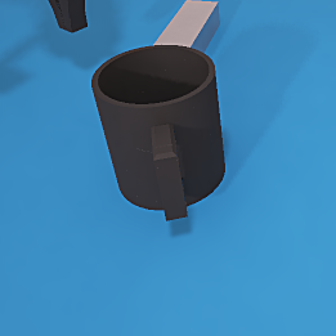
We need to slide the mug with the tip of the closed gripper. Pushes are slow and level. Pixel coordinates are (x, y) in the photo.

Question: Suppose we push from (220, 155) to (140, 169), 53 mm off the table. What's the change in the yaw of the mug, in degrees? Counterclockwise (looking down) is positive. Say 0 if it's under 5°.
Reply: -30
